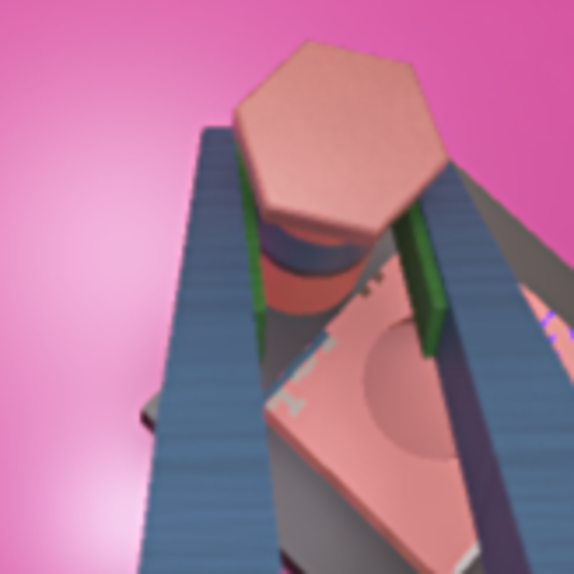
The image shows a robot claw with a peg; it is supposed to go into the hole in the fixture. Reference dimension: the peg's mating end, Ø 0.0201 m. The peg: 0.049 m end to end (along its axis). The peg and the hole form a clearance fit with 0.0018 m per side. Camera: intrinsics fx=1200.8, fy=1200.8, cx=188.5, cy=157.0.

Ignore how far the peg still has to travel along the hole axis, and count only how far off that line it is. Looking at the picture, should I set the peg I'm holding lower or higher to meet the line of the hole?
lower

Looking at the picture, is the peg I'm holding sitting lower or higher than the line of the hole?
higher

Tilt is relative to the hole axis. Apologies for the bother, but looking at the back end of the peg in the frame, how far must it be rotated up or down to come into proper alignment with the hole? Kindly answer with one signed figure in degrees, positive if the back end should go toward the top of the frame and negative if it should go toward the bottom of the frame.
-6°

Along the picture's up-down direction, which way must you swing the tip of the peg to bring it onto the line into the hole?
Upward

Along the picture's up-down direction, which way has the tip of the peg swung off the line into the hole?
Downward

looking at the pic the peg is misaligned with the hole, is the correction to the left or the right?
to the right

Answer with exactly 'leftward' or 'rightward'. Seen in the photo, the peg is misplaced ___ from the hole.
leftward
